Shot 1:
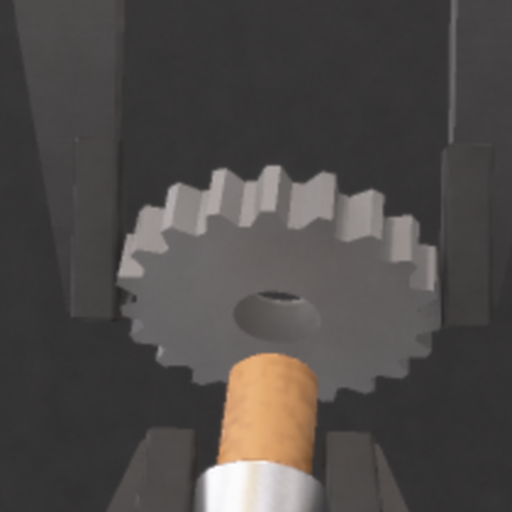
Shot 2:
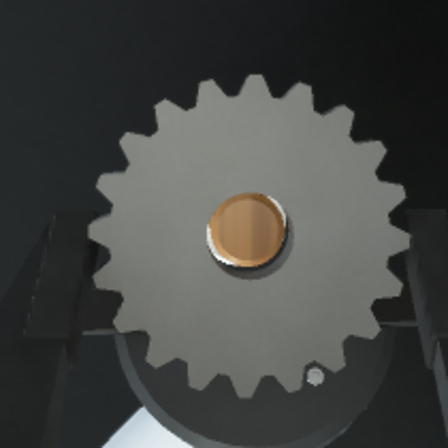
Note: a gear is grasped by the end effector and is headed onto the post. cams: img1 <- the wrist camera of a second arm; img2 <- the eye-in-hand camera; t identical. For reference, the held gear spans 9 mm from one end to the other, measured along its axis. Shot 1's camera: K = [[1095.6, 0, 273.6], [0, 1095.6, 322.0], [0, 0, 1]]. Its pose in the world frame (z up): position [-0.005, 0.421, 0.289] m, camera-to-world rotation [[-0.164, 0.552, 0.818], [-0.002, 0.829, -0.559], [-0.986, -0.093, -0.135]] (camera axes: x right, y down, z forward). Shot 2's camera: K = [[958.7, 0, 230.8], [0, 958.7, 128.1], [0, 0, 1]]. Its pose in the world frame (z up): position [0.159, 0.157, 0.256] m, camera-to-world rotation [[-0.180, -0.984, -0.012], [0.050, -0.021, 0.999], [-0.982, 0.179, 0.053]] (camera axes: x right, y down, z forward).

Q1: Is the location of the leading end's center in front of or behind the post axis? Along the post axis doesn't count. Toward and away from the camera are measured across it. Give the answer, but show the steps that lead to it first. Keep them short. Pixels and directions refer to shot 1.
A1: Leading end at (276, 318), post at (274, 373)
Gap along the axis ≈ 11.3 mm
Pushed straight on, it lands at (270, 377)
Its miss has a component of 4.2 px away from the viewer
Scale that way ≈ 3.42 px/mm
Offset = 4.2 / 3.42 = 1.2 mm
Answer: behind
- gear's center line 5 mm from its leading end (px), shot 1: (279, 293)
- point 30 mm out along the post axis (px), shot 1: (291, 224)
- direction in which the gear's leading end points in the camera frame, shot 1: [-0.09, 0.81, -0.57]
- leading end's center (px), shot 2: (247, 230)
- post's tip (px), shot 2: (247, 230)
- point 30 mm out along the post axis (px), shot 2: (259, 252)
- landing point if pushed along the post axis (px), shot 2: (243, 223)
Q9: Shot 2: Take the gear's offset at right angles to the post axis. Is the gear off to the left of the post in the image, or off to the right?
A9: It's off to the left.
